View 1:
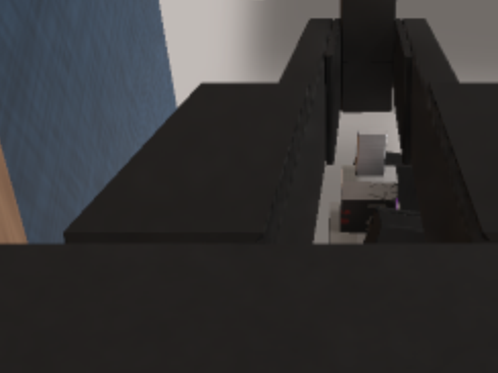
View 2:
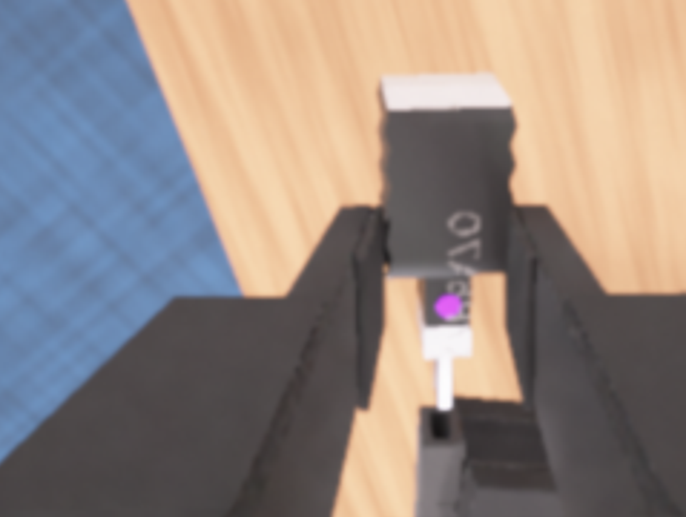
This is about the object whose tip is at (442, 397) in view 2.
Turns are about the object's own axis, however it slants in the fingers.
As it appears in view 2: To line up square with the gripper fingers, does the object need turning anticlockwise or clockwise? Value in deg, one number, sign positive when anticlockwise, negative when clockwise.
-7
